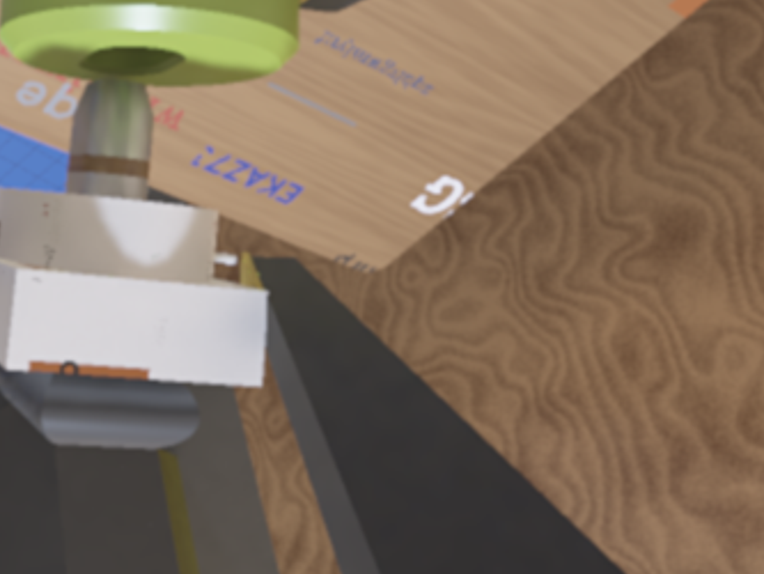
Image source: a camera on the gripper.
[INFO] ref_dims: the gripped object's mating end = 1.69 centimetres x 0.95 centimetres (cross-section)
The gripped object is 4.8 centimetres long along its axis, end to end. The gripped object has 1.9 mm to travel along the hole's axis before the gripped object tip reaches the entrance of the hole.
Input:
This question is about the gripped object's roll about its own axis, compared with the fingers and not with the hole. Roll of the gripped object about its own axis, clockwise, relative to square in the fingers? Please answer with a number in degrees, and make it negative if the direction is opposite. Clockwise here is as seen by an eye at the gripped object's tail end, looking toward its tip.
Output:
17
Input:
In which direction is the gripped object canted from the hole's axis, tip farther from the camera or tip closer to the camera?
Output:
closer
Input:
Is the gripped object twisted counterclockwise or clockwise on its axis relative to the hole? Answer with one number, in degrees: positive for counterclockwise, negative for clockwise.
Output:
-1
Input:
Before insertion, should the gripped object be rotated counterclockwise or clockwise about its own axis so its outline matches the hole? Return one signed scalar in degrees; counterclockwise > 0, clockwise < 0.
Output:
1
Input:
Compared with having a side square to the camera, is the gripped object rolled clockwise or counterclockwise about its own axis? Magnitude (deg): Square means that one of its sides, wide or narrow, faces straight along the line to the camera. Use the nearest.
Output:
clockwise, 17 deg
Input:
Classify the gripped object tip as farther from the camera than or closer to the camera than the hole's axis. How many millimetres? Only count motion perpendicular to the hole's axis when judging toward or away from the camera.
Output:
farther, 8 mm
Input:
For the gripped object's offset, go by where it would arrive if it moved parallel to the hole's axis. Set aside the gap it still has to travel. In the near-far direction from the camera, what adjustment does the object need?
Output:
Move it nearer the camera.
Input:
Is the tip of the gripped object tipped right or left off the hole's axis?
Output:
right
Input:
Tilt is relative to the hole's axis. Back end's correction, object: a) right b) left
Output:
a
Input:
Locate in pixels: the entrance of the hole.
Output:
(130, 61)
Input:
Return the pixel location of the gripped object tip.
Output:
(115, 84)
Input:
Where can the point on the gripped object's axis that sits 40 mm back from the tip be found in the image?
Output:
(87, 367)
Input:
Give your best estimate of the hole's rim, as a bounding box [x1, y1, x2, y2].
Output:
[84, 47, 179, 74]
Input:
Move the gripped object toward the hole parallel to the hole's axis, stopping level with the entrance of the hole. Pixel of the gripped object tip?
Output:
(116, 72)
